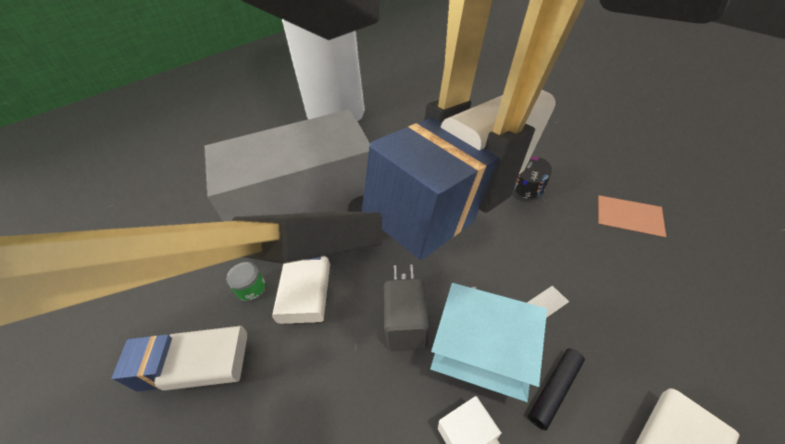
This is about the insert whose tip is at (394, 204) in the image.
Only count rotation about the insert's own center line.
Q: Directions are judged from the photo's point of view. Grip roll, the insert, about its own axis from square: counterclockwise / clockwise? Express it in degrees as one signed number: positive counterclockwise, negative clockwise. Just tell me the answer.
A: -5
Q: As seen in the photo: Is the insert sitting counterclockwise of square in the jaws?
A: No
